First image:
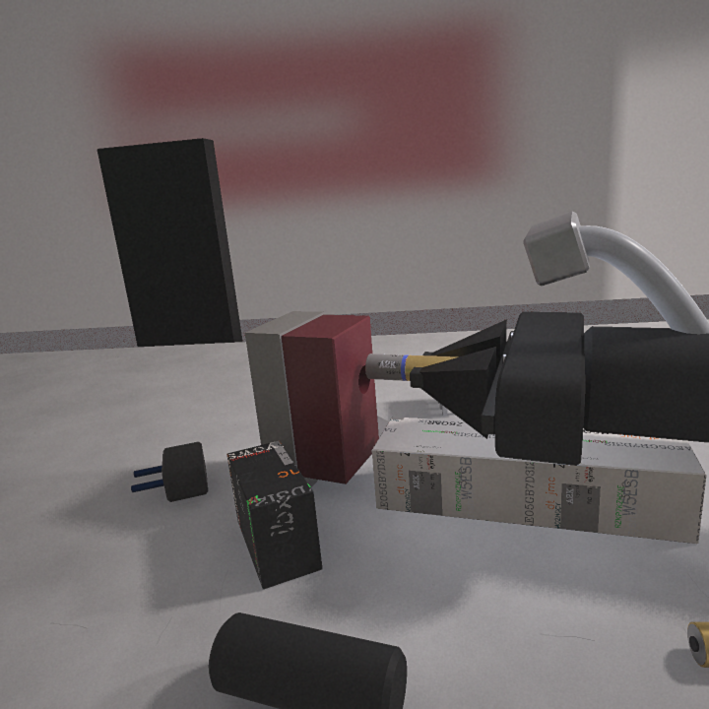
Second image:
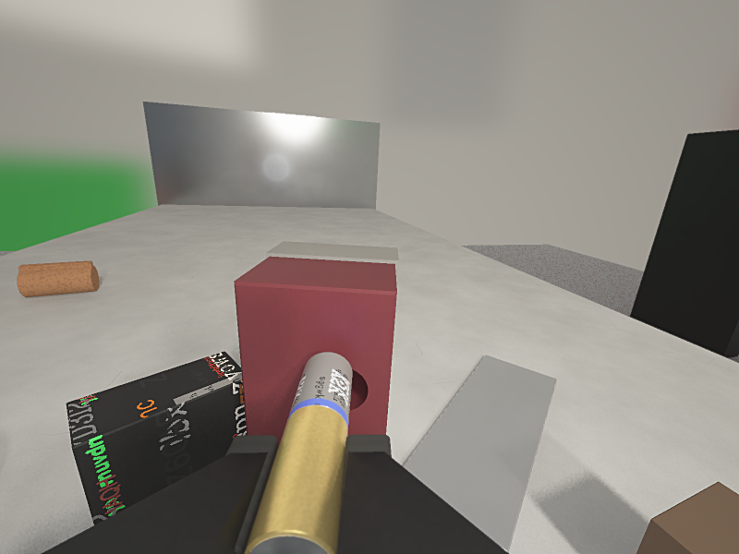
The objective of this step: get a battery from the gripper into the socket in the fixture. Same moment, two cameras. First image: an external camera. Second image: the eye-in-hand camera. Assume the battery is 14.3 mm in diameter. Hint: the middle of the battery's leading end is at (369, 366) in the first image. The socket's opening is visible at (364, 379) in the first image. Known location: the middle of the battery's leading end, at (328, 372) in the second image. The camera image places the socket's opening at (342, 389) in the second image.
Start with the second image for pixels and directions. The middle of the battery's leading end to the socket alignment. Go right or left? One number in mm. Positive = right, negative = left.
5.5

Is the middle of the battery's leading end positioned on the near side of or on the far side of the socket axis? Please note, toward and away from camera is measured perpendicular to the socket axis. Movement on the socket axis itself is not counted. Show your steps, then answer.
The second image: tip at (328, 372), socket at (342, 389)
The first image: tip at (369, 366), socket at (364, 379)
Let g be the gap along the axis, d the offset away from the second image's camera, and s the offset to the right in the second image
s ≈ -5.5 mm
In the second image it looks -3.9 mm out along the axis: 0.61 g + 0.79 d + 0.03 s = -3.9
In the first image it looks 2.2 mm out along the axis: 0.92 g + 0.07 d + 0.4 s = 2.2
Solving: g = 5.5 mm, d = -8.9 mm
So: Near side

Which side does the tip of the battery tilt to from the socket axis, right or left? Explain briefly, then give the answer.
Tip at (328, 372)
30 mm back along its center line: (311, 456)
If it were straight, that would be at (303, 455)
The difference has a component of 8.4 px right
At about 4.79 px/mm, that's 8.4 / 4.79 = 1.8 mm
Its rear end leans asin(1.8 / 30) = 3° that way, so its tip points left
So: Left
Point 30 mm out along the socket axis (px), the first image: (413, 383)
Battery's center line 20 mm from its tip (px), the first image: (403, 367)
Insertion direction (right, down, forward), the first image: [-0.90, -0.05, 0.42]
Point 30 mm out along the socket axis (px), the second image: (325, 470)
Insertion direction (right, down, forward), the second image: [0.06, -0.30, 0.95]
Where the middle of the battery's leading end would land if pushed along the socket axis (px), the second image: (331, 362)
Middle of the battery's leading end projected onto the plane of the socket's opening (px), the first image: (360, 365)
